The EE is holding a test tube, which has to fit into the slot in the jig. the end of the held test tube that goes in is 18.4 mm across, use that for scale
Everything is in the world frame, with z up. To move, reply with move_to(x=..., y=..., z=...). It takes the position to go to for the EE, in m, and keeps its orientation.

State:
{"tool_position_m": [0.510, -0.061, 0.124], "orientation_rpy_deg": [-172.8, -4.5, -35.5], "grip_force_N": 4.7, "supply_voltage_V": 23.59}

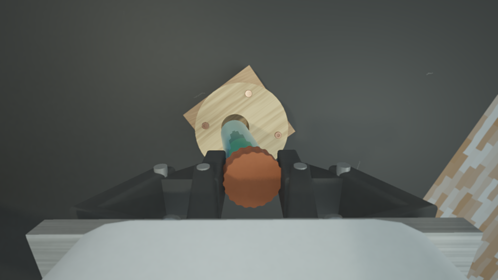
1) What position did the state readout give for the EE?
[0.510, -0.061, 0.124]

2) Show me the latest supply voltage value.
23.59 V

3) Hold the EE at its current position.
move_to(x=0.510, y=-0.061, z=0.124)
